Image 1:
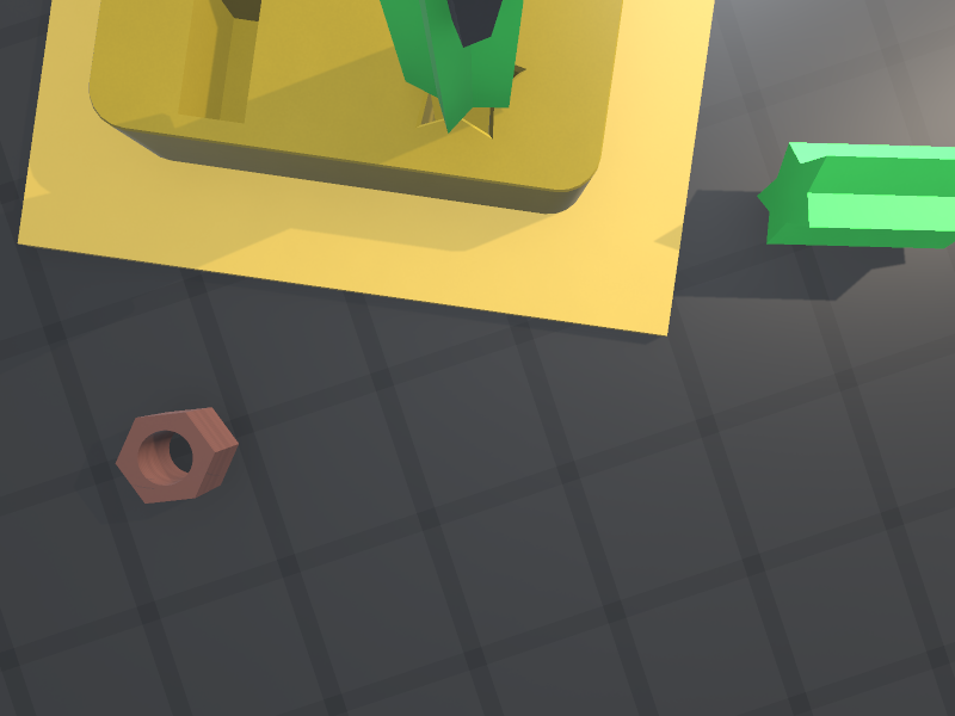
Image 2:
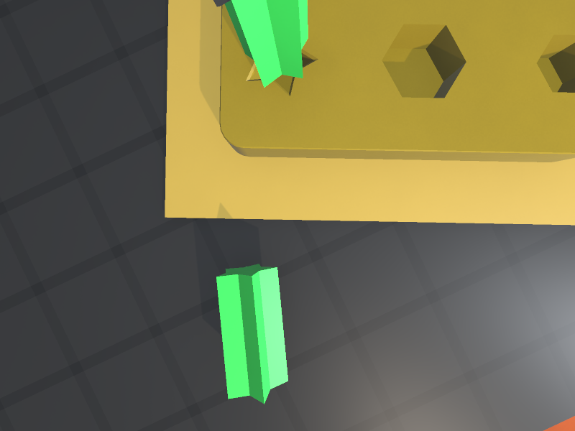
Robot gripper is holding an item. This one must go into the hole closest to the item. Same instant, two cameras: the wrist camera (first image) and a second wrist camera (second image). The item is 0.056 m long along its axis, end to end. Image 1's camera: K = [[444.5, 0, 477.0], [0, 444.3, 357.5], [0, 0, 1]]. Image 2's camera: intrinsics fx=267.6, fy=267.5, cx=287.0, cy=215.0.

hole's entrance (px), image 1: (461, 80)
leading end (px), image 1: (461, 77)
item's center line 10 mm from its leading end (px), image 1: (459, 55)
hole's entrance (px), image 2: (278, 58)
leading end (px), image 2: (278, 56)
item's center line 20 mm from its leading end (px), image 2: (271, 25)
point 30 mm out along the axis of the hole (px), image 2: (275, 7)
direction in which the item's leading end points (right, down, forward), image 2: [0.09, 0.00, 1.00]
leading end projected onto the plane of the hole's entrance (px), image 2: (278, 58)
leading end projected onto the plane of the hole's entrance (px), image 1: (461, 80)

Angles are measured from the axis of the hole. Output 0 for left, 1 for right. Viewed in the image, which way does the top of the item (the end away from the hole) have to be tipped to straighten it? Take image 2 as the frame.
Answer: 1

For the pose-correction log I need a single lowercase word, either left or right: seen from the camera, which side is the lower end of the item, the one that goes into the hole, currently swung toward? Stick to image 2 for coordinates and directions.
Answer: right
